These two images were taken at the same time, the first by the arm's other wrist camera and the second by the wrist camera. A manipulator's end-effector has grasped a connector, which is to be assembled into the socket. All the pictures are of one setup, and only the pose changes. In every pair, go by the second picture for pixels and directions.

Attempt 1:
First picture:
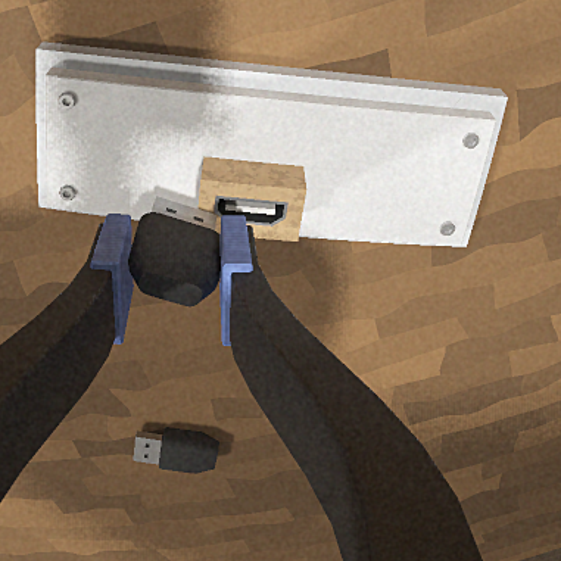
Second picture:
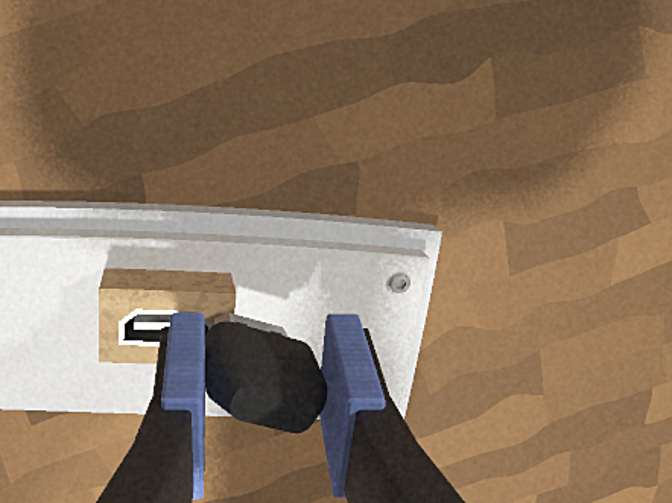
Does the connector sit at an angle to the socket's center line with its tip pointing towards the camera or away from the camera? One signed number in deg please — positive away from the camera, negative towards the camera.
0

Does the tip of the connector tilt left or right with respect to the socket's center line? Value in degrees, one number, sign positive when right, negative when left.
0

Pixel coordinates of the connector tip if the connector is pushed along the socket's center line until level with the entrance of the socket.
(250, 326)

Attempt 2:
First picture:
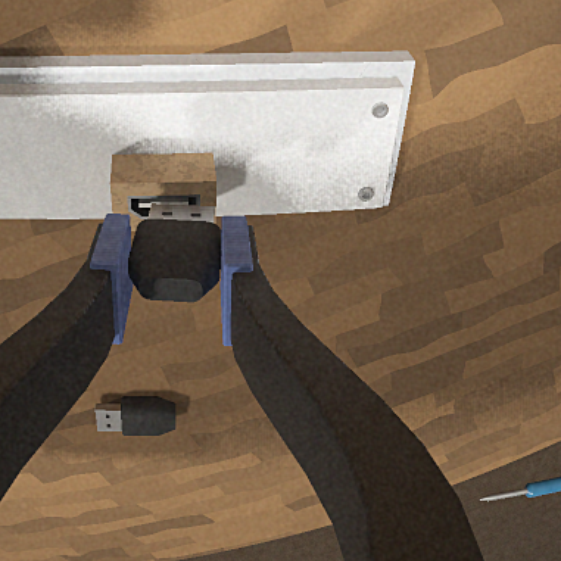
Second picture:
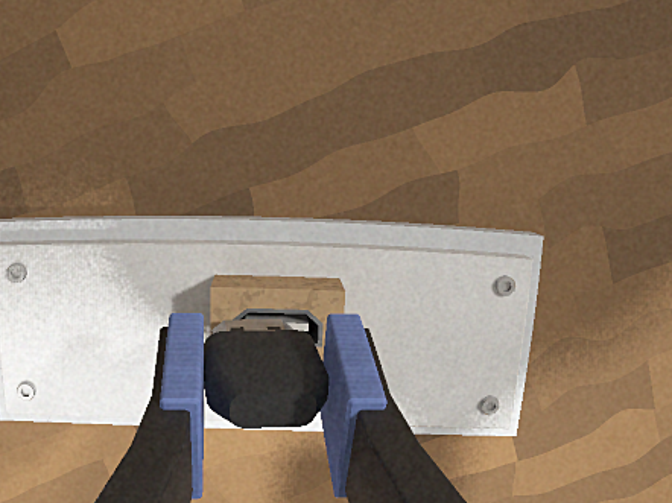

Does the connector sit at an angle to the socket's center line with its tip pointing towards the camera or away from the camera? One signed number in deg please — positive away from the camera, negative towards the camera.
-8

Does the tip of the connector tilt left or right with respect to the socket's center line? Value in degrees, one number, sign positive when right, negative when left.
-8

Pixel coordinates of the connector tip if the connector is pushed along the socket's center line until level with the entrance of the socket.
(252, 327)

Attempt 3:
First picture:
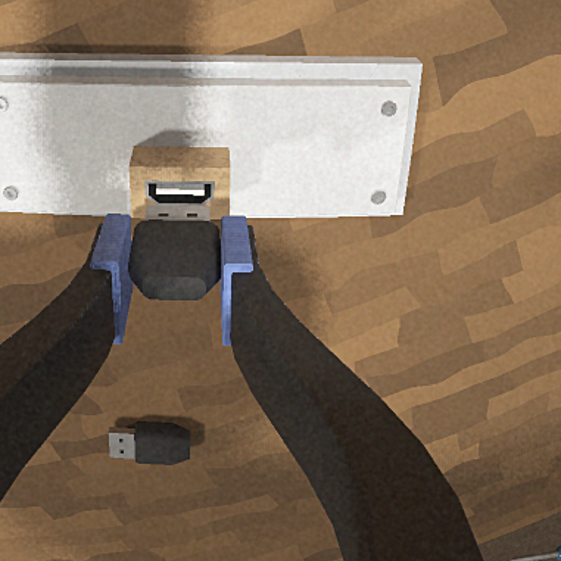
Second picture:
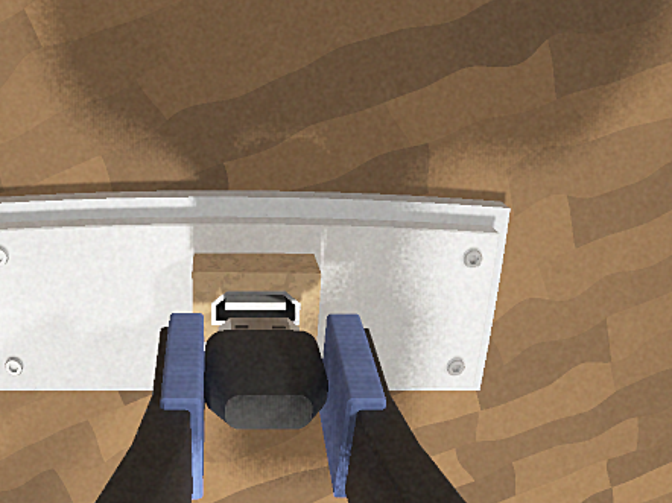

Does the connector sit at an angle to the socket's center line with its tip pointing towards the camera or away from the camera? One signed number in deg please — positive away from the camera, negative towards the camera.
0

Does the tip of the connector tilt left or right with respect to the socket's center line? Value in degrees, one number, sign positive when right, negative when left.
0

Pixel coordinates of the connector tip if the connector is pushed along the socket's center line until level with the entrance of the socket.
(256, 308)
